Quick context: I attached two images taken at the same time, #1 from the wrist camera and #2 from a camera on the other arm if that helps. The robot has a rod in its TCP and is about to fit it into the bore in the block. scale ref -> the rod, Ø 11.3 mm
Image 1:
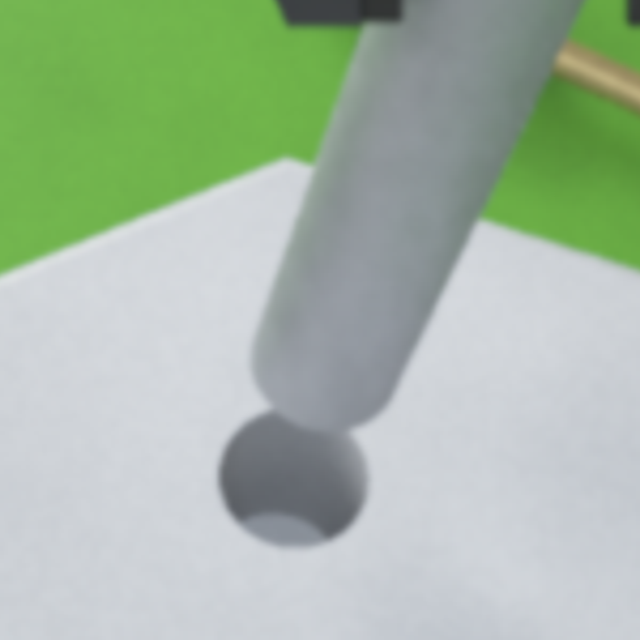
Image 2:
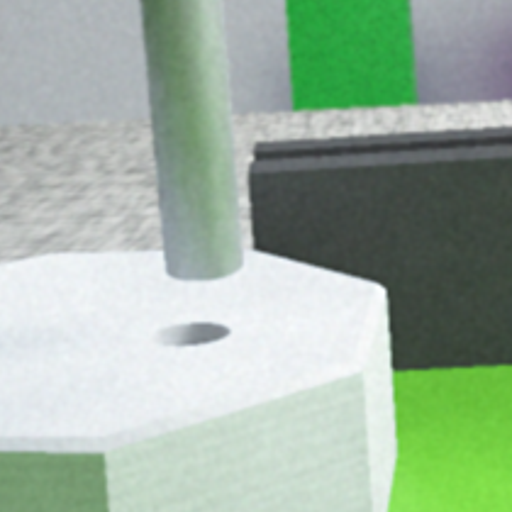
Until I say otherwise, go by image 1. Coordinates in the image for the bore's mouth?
[294, 477]
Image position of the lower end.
[324, 364]
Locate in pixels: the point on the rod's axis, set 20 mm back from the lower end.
[385, 219]
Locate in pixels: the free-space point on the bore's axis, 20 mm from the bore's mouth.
[314, 370]
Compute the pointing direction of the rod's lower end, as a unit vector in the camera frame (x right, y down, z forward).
[-0.22, 0.51, 0.83]
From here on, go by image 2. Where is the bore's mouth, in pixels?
[191, 334]
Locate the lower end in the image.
[204, 266]
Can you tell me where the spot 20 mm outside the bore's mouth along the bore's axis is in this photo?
[181, 197]
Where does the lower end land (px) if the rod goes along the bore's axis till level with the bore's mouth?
[210, 341]
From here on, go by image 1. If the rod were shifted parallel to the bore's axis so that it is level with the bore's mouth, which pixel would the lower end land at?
[312, 421]
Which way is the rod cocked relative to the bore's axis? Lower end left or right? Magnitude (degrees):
left, 6°
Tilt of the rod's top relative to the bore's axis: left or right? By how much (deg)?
right, 6°
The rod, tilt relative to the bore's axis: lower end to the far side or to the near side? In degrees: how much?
near side, 6°
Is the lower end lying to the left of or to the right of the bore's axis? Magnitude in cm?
right, 0.1 cm
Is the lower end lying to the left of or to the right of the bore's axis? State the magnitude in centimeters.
right, 0.1 cm
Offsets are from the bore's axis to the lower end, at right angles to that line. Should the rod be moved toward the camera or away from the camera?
toward the camera
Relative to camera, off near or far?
Far
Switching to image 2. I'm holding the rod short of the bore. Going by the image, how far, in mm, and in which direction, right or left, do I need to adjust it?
3 mm, left
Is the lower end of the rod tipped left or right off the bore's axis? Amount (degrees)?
right, 1°
